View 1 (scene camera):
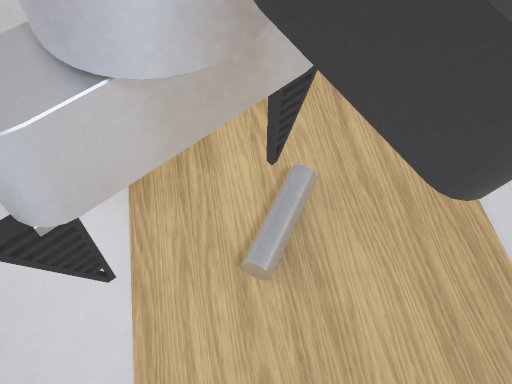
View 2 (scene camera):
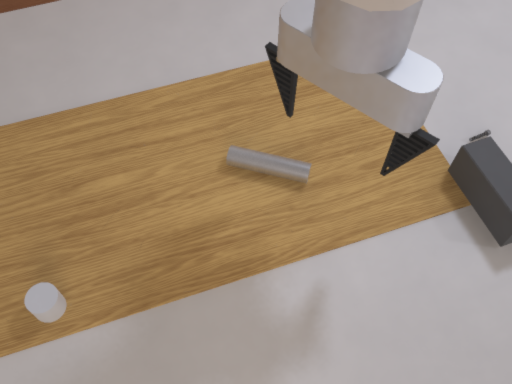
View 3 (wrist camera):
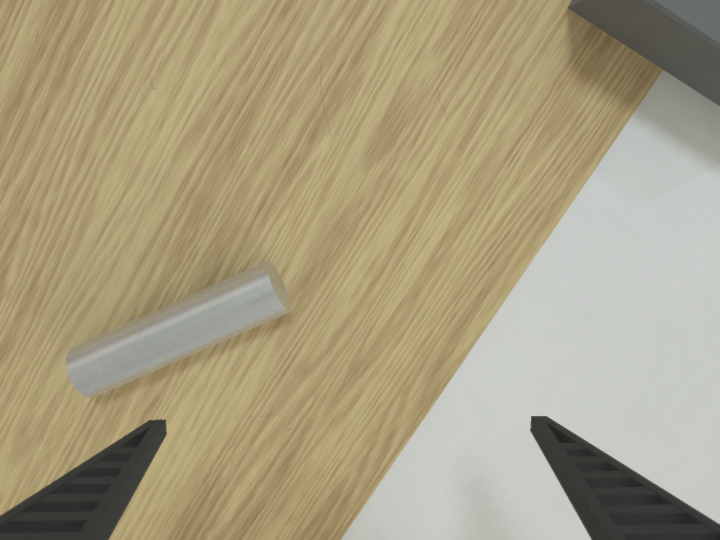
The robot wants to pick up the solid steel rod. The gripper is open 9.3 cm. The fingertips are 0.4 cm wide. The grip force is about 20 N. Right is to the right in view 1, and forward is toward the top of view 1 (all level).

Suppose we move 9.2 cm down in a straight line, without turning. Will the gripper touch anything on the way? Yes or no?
Yes
